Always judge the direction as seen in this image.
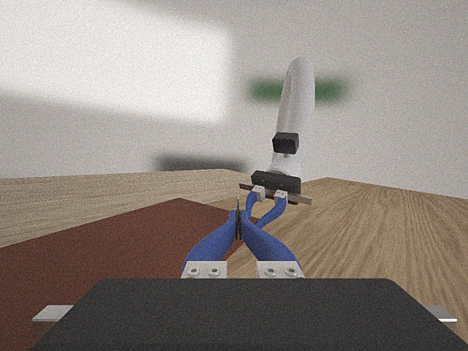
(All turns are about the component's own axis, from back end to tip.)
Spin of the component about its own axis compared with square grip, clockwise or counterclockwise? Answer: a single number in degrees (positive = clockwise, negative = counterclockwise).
5
